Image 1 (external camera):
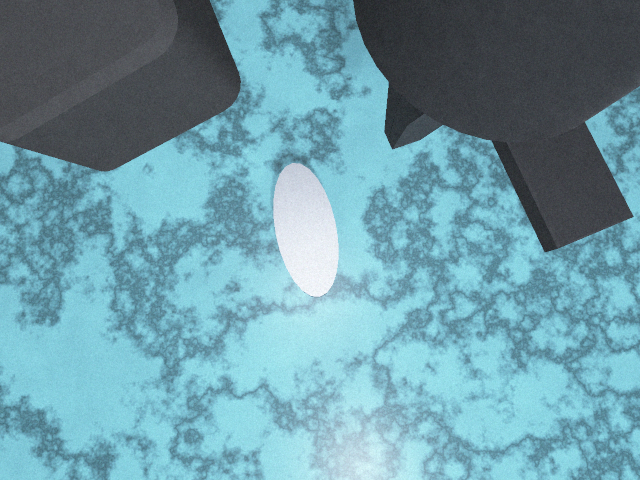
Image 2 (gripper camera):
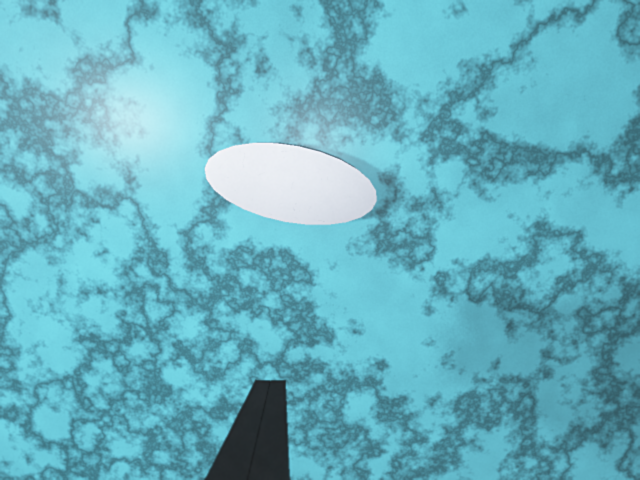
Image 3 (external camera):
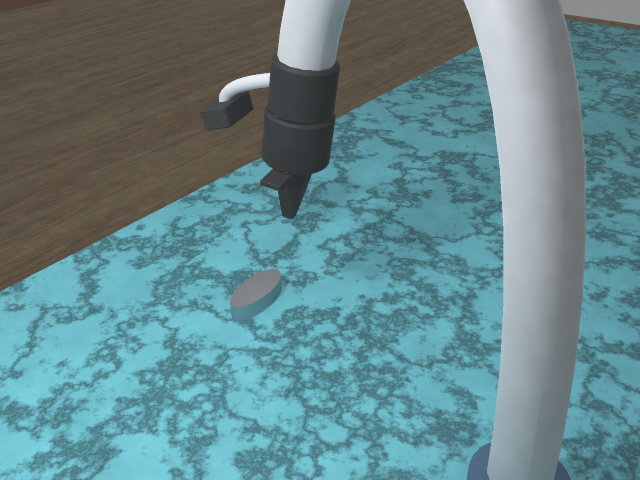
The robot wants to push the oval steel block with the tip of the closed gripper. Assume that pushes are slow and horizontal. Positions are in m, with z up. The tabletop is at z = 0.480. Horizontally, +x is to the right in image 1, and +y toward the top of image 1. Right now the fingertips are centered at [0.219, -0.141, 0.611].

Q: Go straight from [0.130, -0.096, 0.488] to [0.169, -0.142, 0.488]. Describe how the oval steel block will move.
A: It slides, and turns clockwise by about 15° (seen from above).
